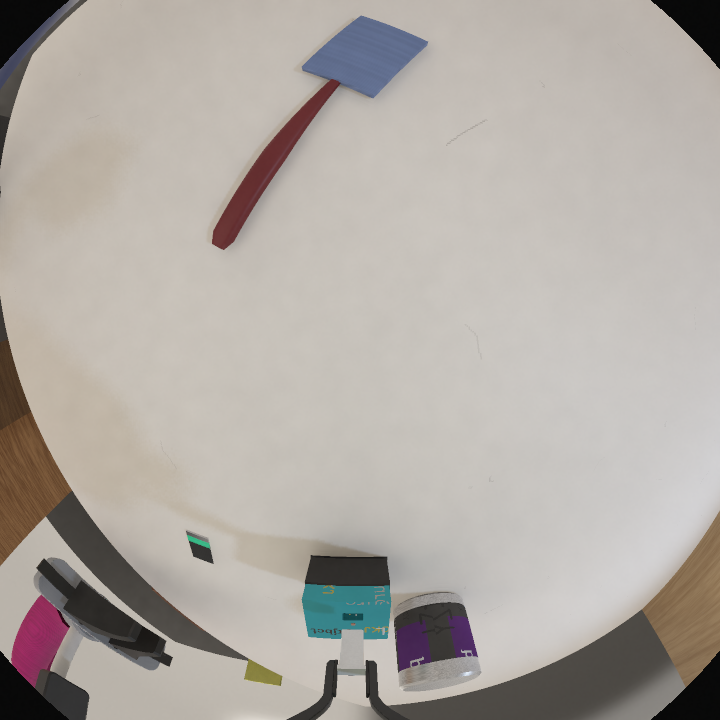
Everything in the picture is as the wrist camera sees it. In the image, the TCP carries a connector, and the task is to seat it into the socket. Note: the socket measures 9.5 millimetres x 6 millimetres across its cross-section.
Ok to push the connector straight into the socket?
Yes. It's lined up and straight, so slide it straight in.
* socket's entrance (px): [353, 617]
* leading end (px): [352, 632]
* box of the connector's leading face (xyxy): [341, 629, 363, 635]
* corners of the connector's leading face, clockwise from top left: [341, 629], [363, 629], [363, 635], [342, 635]
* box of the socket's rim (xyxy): [342, 613, 363, 620]
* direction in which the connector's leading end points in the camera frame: [0.00, 0.00, 1.00]
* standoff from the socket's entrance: 9.9 mm
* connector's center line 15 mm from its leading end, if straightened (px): [351, 658]
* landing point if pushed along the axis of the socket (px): [353, 617]
